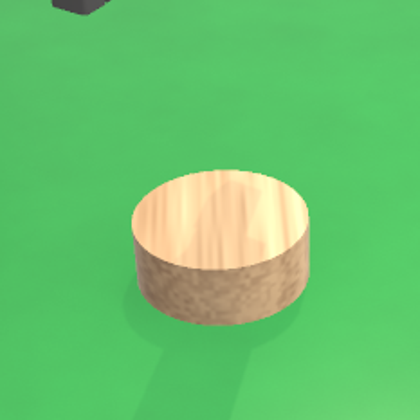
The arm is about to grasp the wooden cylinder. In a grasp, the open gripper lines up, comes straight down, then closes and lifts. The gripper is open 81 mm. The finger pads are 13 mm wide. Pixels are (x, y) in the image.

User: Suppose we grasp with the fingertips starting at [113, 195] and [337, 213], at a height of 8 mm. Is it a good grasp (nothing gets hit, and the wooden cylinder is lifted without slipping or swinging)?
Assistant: No
